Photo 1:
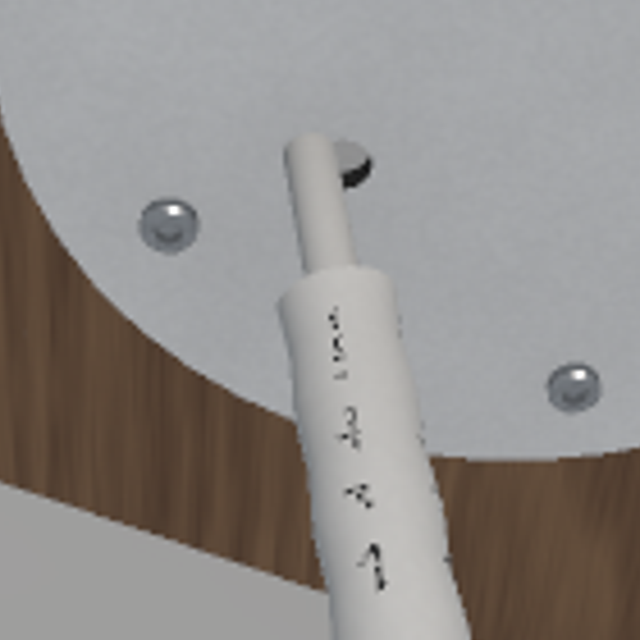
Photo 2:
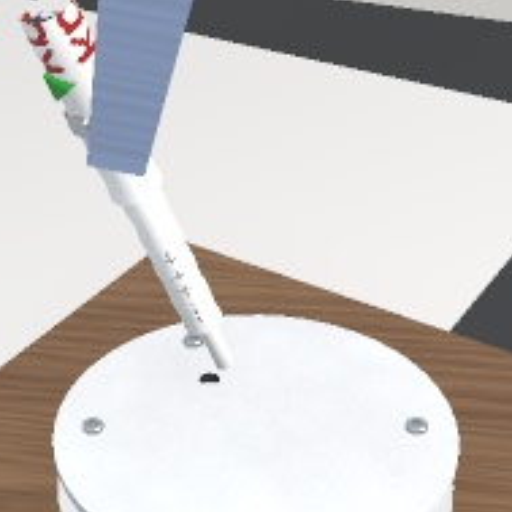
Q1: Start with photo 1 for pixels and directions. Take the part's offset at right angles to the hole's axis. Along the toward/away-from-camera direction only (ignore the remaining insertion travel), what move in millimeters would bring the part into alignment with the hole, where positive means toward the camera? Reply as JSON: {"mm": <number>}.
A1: {"mm": -3}
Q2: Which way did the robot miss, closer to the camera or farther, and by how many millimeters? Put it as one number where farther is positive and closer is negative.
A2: -3 mm
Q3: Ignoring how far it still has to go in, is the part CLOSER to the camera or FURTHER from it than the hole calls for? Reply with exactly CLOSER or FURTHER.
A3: CLOSER
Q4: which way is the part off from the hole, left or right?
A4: left
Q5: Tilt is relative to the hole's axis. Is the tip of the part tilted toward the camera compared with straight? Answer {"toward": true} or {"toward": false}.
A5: {"toward": true}
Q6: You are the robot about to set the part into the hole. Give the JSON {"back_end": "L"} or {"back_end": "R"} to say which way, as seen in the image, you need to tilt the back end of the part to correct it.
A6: {"back_end": "L"}
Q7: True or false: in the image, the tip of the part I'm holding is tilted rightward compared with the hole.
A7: False
